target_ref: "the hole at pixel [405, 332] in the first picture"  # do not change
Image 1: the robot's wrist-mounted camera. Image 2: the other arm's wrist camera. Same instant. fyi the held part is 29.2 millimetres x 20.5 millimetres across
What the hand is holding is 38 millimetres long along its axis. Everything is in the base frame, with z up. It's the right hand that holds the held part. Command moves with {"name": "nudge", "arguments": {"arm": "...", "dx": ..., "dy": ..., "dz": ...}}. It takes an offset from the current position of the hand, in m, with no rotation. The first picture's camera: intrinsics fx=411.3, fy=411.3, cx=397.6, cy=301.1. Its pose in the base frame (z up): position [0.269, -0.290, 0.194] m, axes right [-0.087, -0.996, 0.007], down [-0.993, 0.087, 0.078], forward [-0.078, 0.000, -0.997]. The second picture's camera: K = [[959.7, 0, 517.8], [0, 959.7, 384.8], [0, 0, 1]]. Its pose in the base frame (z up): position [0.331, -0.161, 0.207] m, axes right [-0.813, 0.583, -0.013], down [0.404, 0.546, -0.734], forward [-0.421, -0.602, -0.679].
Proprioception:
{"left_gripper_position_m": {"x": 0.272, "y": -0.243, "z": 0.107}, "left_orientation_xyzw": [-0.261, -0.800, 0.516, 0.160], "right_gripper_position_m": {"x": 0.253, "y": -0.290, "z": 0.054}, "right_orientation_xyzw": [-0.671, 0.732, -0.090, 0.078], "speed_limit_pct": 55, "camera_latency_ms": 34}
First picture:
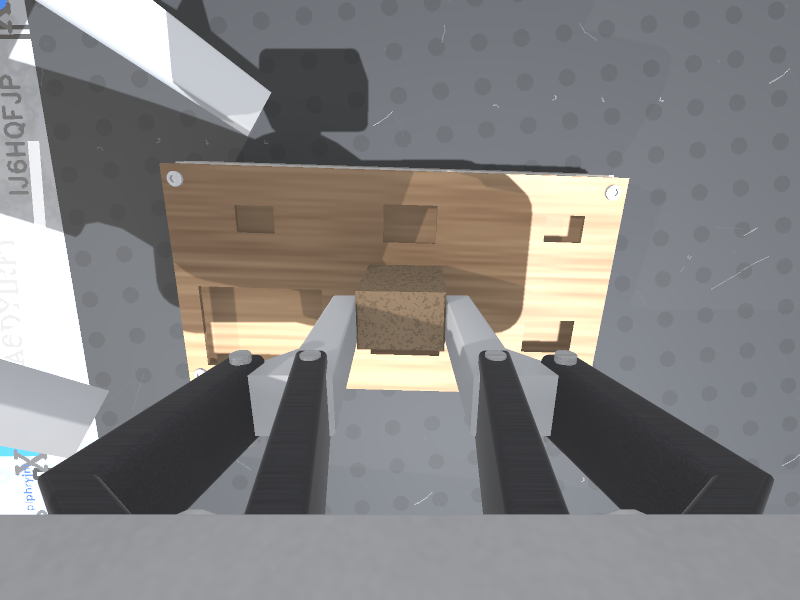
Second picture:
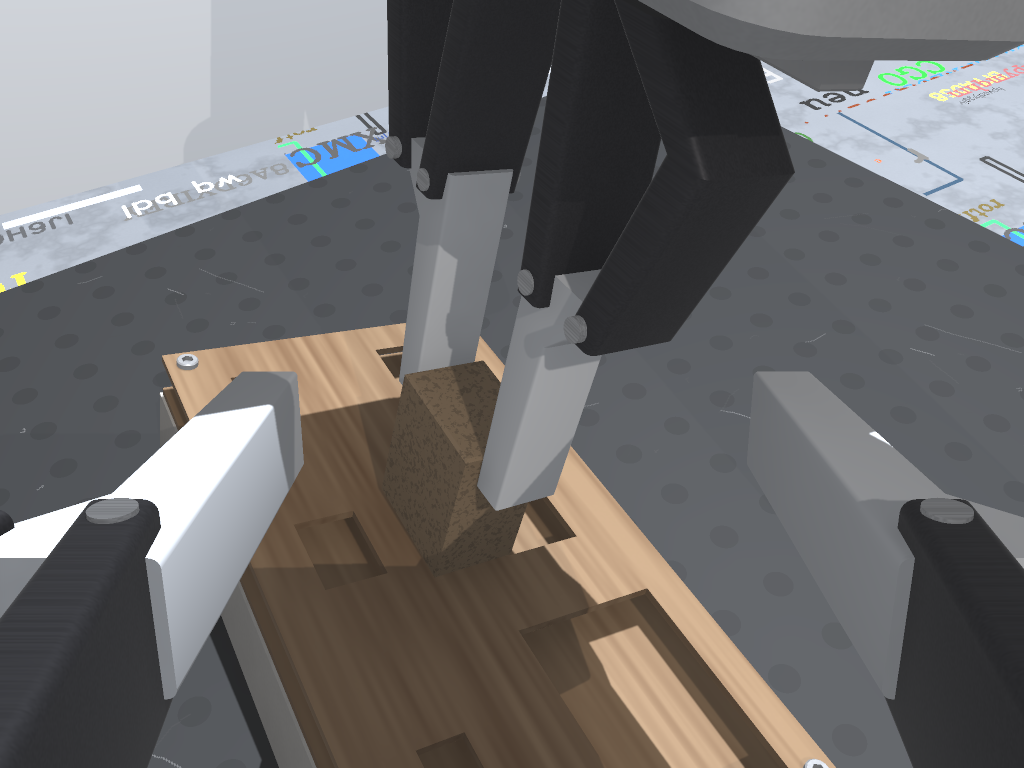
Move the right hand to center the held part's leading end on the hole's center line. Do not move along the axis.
{"name": "nudge", "arguments": {"arm": "right", "dx": -0.019, "dy": 0.001, "dz": -0.005}}
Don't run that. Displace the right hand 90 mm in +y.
{"name": "nudge", "arguments": {"arm": "right", "dx": 0.000, "dy": 0.090, "dz": 0.000}}
